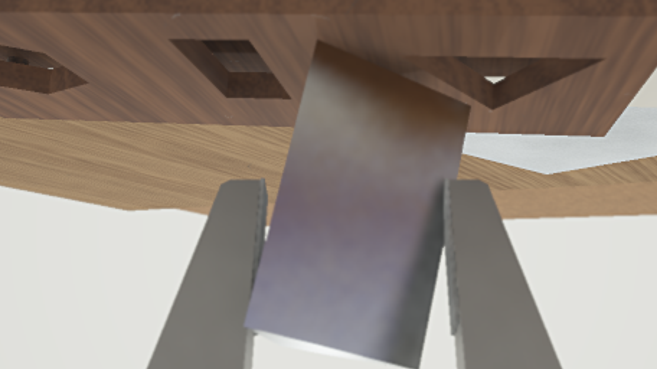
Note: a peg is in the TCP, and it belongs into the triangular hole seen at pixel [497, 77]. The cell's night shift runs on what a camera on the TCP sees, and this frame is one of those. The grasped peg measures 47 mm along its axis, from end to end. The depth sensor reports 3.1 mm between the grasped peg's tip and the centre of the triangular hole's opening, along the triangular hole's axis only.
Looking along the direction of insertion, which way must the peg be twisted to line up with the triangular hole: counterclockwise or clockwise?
counterclockwise

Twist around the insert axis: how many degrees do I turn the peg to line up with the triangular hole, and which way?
33°, counterclockwise

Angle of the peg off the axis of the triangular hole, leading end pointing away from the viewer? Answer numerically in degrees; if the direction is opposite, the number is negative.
7

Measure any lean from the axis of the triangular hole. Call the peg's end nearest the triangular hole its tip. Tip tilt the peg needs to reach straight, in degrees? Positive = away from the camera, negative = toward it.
-7°

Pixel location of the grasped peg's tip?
[374, 89]

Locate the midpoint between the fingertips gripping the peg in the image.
[354, 187]

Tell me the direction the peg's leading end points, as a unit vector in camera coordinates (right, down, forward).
[0.22, -0.95, 0.22]

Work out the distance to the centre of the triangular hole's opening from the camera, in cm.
13.3 cm

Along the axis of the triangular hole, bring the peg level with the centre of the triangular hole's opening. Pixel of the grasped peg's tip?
[375, 72]

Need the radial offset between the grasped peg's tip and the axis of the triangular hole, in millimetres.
21.7 mm
